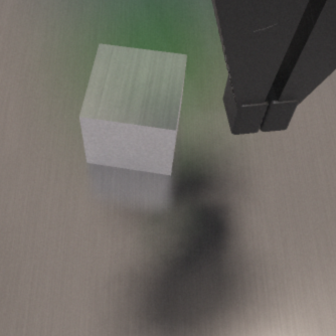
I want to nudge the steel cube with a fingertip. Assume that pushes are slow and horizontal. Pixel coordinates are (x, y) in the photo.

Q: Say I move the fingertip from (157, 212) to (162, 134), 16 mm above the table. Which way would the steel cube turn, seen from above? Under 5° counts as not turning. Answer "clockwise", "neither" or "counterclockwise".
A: counterclockwise
